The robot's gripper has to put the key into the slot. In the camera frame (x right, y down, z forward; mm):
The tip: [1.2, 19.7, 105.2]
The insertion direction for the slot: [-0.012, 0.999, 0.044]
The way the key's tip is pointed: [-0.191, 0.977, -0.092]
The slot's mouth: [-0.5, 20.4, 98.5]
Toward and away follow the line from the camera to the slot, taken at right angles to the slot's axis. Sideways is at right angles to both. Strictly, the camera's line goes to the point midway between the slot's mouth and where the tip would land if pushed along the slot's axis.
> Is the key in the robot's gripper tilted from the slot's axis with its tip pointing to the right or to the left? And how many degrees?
left, 10 degrees
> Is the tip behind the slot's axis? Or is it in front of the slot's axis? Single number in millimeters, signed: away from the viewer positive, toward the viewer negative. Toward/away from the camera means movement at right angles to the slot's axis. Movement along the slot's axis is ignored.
7
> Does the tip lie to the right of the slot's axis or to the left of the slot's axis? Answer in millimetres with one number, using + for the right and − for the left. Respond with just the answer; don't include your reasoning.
2
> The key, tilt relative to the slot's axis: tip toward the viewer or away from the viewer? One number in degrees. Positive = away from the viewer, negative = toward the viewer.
-8
